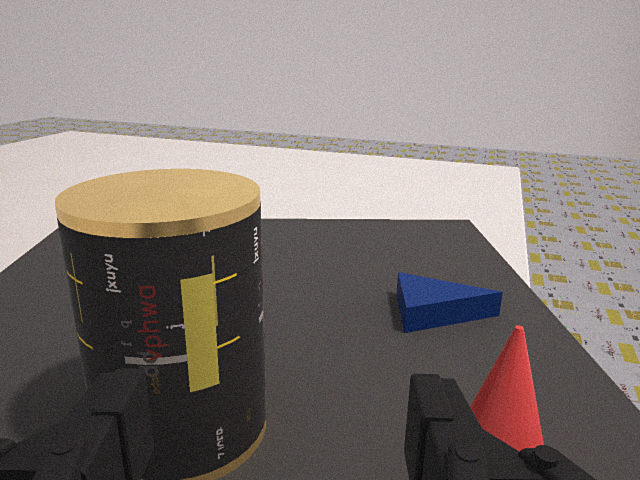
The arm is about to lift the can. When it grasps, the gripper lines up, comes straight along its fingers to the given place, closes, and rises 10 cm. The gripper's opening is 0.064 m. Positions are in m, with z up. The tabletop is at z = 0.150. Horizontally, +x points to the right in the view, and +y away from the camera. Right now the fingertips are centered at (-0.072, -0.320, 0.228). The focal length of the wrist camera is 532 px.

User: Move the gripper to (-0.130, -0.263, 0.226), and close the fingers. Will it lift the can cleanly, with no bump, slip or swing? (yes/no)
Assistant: no

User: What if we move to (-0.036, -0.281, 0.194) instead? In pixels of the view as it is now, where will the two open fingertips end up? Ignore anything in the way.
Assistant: (302, 417) and (489, 420)

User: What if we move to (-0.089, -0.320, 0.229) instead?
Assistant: (84, 406) and (340, 410)
